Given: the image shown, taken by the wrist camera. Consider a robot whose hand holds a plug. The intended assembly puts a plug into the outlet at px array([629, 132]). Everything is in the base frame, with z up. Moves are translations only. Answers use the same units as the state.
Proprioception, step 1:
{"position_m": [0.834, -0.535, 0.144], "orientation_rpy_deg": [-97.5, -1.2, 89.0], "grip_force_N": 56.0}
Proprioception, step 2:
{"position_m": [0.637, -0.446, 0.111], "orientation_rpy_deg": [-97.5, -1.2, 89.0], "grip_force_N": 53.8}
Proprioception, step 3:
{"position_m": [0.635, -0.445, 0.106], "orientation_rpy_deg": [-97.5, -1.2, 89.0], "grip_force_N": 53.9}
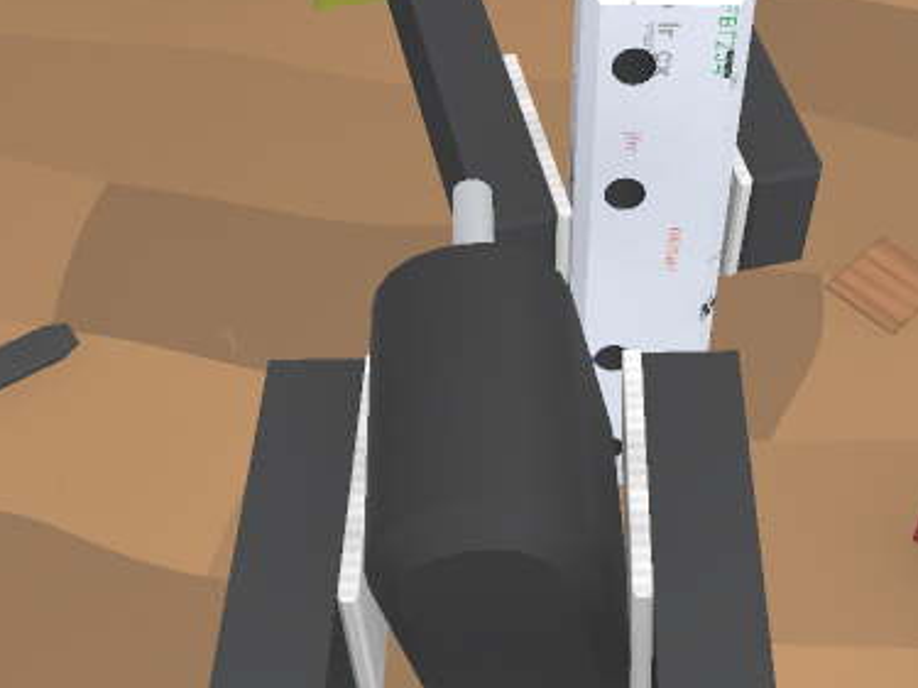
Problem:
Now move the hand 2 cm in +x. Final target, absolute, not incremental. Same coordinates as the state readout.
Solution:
[0.655, -0.445, 0.106]

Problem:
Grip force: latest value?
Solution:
53.9 N
